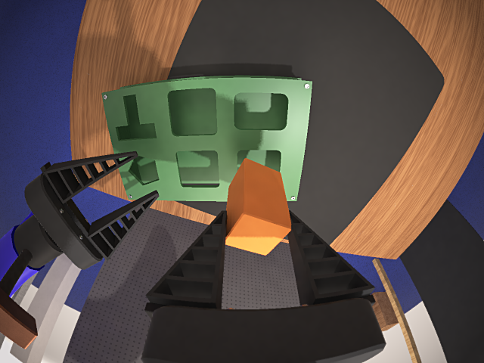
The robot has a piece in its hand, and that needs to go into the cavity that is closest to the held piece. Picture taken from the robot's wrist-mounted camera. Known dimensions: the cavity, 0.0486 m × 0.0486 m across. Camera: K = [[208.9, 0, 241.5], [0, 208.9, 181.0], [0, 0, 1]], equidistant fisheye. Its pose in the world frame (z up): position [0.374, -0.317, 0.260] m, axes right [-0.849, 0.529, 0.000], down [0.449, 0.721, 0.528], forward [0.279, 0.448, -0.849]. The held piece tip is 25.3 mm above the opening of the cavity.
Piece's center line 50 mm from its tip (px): [255, 216]

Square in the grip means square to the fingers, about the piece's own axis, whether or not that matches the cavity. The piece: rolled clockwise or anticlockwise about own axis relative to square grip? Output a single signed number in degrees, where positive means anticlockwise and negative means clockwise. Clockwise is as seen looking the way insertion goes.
-25

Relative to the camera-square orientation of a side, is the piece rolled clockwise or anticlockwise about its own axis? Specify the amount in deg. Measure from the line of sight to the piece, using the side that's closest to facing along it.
Clockwise, 29°
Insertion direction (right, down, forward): [0.00, -0.53, 0.85]

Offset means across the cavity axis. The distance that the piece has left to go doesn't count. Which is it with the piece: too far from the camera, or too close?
Too close to the camera, 2.7 mm.
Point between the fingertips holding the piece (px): [256, 215]

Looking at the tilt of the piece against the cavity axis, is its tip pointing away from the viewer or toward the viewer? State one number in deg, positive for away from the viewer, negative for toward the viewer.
-5

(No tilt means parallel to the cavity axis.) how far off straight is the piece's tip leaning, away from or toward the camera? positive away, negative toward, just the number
-5°
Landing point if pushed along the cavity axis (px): [253, 168]

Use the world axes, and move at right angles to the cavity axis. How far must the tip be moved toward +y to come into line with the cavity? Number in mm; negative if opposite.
4.9

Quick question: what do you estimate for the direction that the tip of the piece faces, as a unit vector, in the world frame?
[-0.07, -0.07, -1.00]
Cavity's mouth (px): [258, 169]
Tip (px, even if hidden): [254, 180]

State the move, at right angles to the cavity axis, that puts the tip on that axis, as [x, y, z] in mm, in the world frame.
[-4.5, 4.9, 0.0]
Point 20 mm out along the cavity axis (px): [260, 178]
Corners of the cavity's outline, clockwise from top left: [237, 149], [281, 150], [278, 187], [237, 187]

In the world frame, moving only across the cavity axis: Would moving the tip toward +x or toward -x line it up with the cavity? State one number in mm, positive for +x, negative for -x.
-4.5

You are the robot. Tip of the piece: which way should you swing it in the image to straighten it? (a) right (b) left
b

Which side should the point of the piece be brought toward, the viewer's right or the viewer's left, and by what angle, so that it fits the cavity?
The viewer's left, 2°

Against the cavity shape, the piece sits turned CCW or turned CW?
CW

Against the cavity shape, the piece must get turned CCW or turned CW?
CCW

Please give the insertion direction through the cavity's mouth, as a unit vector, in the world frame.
[0.00, 0.00, -1.00]
